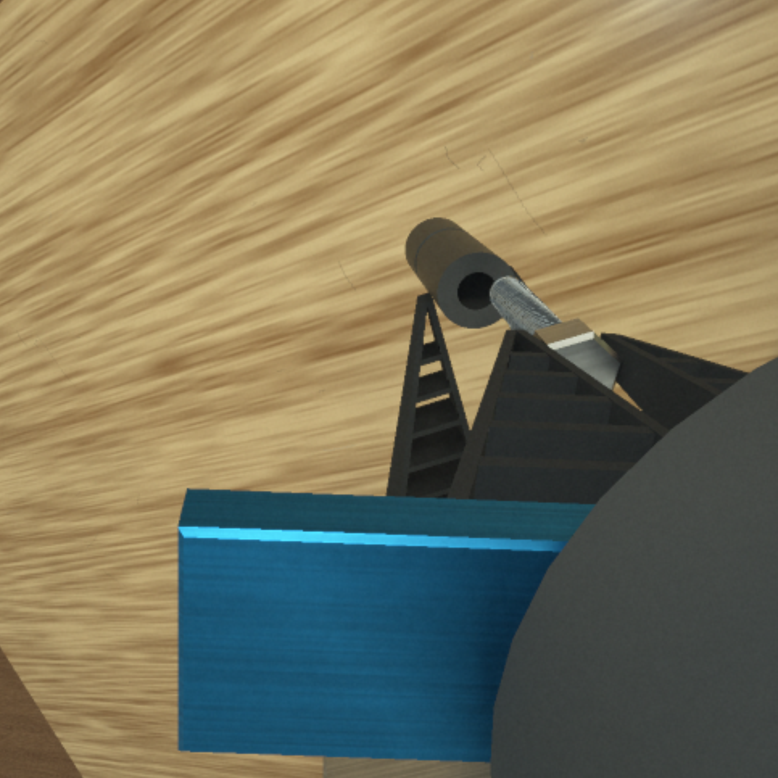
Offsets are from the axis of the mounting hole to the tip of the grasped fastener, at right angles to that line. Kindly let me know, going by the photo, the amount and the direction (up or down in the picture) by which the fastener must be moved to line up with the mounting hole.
Down, 2.3 mm
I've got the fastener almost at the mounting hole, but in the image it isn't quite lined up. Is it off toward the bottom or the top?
top
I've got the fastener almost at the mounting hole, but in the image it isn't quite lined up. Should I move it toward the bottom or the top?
bottom
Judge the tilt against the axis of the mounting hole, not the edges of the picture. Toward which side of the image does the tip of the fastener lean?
Right
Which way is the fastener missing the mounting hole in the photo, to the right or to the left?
It's missing it to the right.
